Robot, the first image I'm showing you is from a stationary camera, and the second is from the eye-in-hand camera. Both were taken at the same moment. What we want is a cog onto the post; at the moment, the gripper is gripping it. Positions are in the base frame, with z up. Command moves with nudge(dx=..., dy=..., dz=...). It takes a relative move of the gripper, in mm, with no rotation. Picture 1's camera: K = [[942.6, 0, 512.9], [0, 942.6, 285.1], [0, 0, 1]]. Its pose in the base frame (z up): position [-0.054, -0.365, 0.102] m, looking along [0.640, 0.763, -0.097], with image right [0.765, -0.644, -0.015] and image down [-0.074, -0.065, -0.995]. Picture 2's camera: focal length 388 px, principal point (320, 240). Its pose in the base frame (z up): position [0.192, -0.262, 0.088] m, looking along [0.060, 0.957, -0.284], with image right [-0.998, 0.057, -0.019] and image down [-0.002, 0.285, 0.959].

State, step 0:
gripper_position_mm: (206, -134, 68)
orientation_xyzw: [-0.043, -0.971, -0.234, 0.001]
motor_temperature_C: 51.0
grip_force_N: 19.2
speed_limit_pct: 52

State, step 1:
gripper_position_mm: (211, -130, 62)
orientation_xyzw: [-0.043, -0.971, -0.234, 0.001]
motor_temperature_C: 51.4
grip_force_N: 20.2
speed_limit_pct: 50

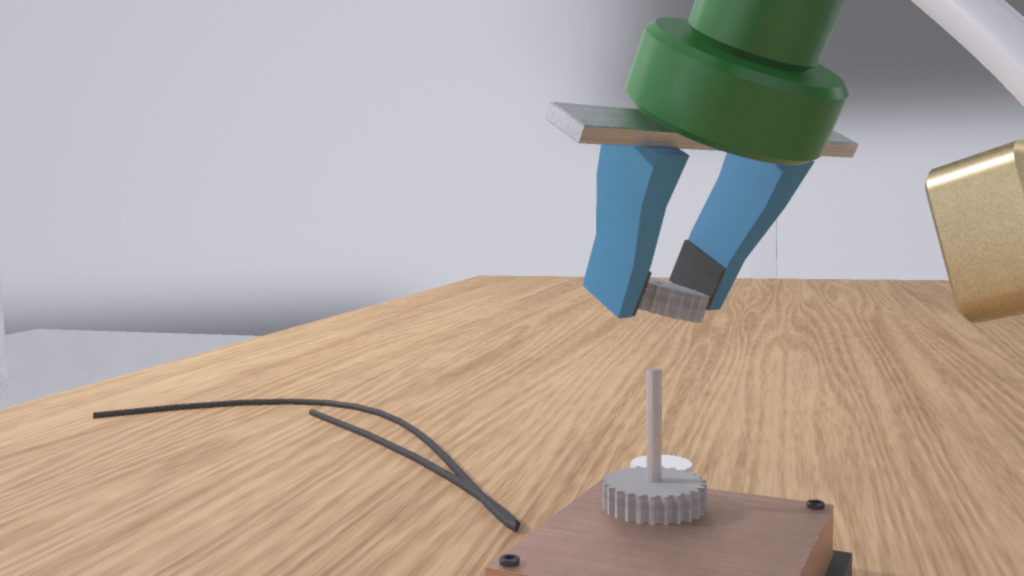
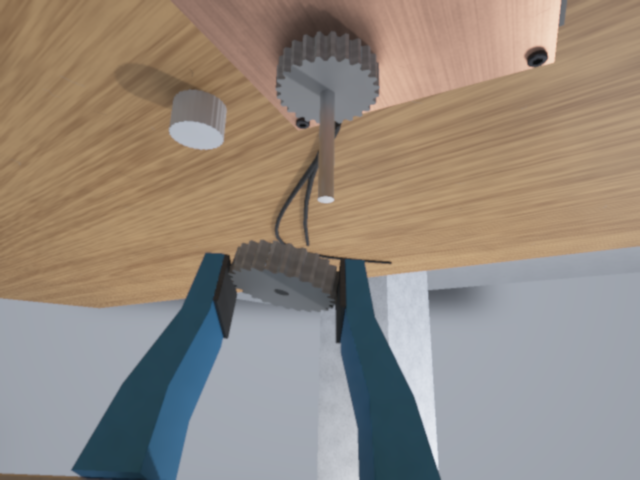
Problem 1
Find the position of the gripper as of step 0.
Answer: (206, -134, 68)
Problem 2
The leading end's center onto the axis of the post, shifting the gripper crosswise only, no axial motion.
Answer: nudge(dx=-13, dy=-12, dz=0)
